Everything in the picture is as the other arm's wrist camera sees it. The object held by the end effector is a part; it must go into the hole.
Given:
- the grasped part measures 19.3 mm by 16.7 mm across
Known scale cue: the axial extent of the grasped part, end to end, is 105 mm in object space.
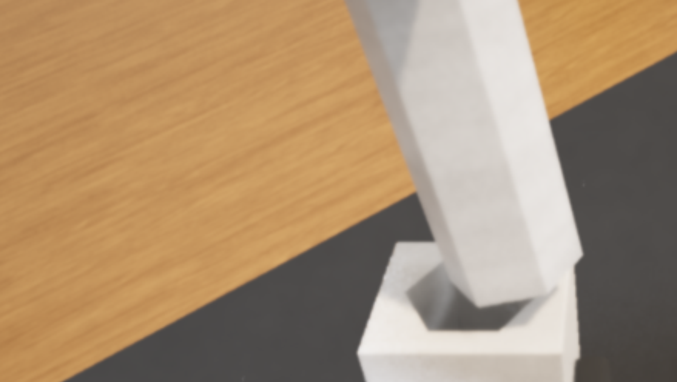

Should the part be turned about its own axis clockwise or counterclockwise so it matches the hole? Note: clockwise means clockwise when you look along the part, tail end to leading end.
Clockwise

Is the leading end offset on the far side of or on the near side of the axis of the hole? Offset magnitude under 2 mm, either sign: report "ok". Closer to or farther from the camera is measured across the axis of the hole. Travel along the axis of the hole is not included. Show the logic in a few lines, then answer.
Leading end at (516, 269), hole at (472, 292)
Gap along the axis ≈ 6.1 mm
Pushed straight in, it lands at (520, 302)
Its miss has a component of 16.7 px to the near side
Scale that way ≈ 4.29 px/mm
Offset = 16.7 / 4.29 = 3.9 mm
Final answer: Near side

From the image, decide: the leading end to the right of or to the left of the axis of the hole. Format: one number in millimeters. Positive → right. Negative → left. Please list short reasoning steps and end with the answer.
Leading end at (516, 269), hole at (472, 292)
Gap along the axis ≈ 6.1 mm
Pushed straight in, it lands at (520, 302)
Its miss has a component of 46.3 px right
Scale that way ≈ 6.83 px/mm
Offset = 46.3 / 6.83 = 6.8 mm
Final answer: 6.8

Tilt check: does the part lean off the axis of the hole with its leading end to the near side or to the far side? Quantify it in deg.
Near side, 8°

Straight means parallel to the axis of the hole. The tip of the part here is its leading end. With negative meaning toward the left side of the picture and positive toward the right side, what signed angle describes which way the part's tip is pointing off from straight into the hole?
+9°

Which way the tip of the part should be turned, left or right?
It should be turned to the left.

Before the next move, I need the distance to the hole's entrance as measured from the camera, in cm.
12.8 cm

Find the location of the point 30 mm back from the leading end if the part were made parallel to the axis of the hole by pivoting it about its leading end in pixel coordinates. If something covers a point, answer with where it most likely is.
(491, 68)

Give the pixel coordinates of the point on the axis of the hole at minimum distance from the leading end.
(466, 259)
